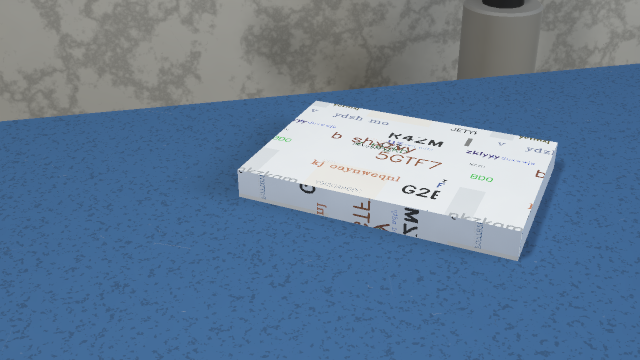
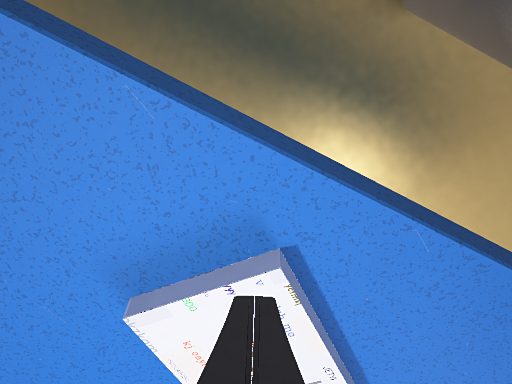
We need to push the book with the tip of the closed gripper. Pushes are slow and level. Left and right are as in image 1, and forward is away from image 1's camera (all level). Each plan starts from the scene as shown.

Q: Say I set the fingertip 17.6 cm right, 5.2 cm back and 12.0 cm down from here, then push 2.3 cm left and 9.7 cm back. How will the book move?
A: It slides, and turns clockwise by about 15° (seen from above).

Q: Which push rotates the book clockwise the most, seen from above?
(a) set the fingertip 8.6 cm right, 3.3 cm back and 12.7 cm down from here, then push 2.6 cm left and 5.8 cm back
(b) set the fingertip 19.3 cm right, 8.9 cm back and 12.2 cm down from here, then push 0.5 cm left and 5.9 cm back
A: (b)

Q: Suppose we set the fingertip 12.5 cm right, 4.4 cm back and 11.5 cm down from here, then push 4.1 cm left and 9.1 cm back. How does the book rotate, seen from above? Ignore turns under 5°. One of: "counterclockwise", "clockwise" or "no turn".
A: counterclockwise

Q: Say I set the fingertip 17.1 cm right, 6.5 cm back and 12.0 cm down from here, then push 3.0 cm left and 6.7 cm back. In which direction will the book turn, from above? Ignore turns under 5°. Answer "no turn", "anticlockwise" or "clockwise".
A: no turn

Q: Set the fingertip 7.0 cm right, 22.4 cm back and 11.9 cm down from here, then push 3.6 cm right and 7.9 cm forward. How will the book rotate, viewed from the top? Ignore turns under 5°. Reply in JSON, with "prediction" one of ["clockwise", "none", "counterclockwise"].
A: {"prediction": "clockwise"}

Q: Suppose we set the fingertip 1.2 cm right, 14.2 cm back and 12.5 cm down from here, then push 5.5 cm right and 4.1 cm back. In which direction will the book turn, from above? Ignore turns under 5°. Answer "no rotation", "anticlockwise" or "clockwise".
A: anticlockwise

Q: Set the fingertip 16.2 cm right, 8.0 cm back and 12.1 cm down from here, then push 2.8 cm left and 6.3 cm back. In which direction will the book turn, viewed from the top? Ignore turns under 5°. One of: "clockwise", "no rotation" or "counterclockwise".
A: no rotation

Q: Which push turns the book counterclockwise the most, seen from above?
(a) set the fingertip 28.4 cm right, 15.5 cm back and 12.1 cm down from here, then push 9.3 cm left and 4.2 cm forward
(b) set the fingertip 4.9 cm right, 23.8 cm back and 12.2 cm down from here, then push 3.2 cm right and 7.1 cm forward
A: (a)

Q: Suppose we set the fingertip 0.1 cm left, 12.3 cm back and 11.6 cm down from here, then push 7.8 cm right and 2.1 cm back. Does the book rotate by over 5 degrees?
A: No.

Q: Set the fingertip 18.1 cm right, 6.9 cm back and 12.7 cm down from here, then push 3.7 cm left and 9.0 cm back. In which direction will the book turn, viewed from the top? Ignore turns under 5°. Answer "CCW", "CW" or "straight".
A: CW

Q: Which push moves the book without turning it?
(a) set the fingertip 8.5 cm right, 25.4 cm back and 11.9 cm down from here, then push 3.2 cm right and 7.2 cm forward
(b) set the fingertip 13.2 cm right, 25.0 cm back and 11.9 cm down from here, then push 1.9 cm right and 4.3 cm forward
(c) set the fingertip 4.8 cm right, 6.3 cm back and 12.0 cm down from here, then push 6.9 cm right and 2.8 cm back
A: (a)
